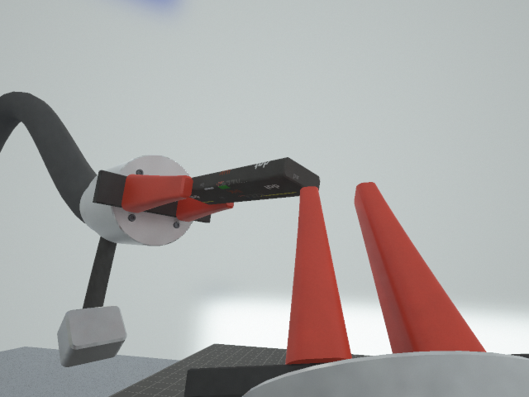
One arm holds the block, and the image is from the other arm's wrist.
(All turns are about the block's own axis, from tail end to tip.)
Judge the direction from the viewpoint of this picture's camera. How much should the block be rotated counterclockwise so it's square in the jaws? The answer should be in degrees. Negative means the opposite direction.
7

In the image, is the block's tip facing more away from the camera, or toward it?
toward
